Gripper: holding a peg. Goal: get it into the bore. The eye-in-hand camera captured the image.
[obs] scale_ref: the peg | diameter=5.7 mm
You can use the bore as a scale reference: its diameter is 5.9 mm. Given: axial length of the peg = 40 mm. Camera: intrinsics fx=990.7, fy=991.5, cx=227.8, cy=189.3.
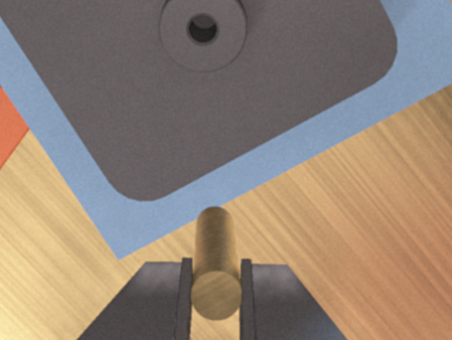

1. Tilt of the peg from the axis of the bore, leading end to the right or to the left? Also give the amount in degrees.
1.0° left

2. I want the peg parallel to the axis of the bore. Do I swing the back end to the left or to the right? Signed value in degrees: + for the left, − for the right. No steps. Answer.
1.0

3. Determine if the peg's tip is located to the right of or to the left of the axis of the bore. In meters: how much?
0.0033 m right

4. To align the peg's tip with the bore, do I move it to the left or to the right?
Left

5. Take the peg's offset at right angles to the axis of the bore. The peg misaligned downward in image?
Yes

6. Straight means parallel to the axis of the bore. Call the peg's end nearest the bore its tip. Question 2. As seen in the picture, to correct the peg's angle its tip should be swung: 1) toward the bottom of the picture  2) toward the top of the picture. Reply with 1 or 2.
2

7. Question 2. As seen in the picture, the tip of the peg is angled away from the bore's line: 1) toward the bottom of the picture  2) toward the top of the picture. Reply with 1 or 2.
1
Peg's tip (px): [214, 224]
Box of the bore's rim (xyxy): [188, 15, 216, 43]
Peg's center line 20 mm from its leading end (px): [215, 254]
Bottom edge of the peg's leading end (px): [215, 243]
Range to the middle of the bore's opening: 21.0 cm
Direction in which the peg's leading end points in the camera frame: [-0.02, -0.16, 0.99]
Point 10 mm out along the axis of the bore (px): [201, 40]
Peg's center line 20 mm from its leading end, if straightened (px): [213, 284]
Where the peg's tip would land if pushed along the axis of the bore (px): [218, 98]
